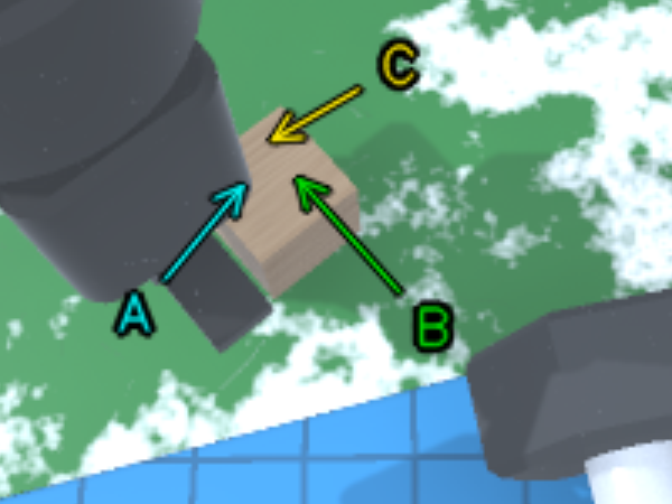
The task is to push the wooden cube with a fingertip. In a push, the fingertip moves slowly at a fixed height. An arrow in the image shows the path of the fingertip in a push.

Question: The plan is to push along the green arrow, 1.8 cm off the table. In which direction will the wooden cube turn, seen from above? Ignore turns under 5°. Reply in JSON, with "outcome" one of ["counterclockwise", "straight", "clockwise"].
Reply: {"outcome": "counterclockwise"}
